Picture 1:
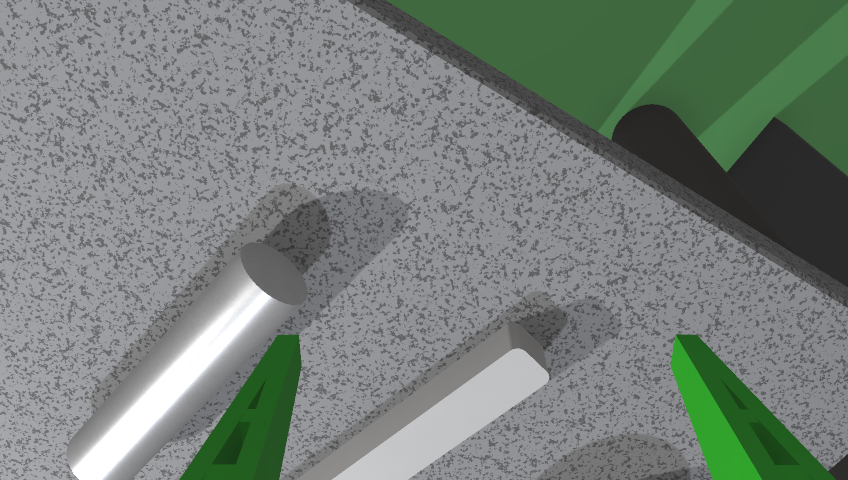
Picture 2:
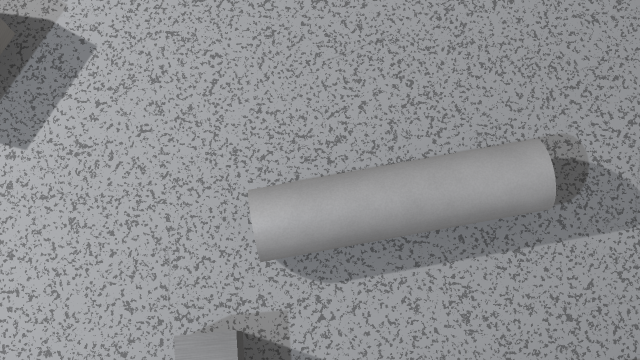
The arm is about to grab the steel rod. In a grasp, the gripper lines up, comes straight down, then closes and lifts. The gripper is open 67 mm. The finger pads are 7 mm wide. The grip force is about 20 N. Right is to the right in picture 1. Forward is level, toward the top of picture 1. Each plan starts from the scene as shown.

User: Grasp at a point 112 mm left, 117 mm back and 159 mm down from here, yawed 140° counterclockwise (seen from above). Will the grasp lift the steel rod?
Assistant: Yes.

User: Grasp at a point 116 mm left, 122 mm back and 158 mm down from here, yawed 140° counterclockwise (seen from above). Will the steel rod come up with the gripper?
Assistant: Yes
